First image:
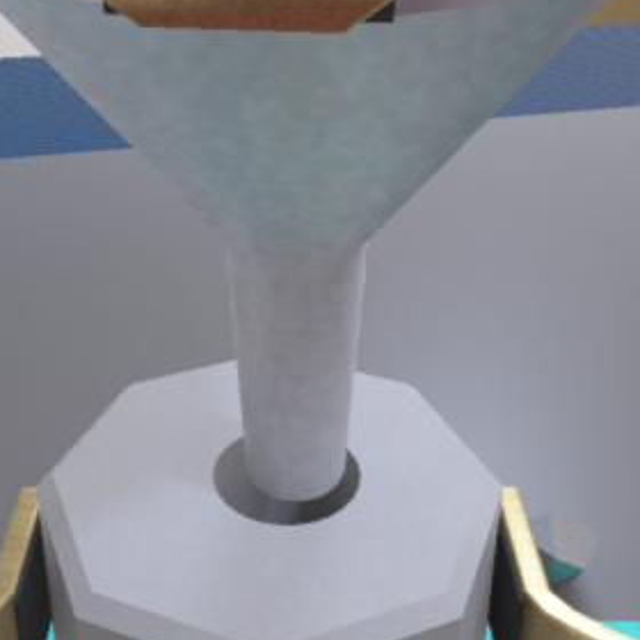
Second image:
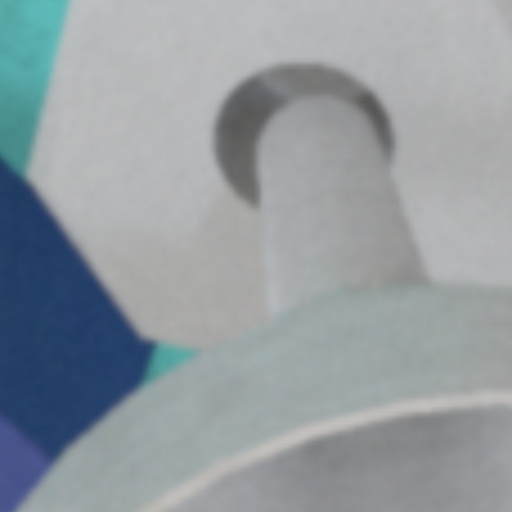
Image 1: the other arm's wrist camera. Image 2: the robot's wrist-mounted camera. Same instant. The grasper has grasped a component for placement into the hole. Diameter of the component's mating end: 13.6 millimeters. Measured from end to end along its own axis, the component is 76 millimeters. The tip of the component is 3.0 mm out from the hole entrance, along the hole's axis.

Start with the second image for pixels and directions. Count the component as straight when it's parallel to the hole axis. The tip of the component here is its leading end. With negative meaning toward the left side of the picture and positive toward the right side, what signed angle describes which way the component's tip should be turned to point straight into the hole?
+9°

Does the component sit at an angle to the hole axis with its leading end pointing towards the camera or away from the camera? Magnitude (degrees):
away, 2°

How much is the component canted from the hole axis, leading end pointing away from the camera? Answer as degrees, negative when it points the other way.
+2

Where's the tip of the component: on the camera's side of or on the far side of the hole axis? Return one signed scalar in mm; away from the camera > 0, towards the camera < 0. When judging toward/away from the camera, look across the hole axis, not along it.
-1

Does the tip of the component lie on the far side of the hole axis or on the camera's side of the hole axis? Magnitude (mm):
camera's side, 1 mm
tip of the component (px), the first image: (295, 461)
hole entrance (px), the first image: (286, 473)
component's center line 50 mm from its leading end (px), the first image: (296, 52)
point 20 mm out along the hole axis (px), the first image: (287, 321)
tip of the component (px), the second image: (317, 149)
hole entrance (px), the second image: (303, 143)
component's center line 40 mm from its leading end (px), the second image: (374, 421)
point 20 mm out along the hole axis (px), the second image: (287, 264)
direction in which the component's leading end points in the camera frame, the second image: [-0.16, -0.40, 0.90]
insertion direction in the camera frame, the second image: [0.00, -0.41, 0.91]
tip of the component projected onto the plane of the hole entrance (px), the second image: (320, 132)
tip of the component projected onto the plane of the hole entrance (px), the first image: (295, 482)

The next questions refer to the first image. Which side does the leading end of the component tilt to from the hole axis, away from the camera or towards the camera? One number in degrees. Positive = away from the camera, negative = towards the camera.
+10

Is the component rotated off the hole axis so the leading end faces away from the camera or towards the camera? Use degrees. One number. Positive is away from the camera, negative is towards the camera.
+10
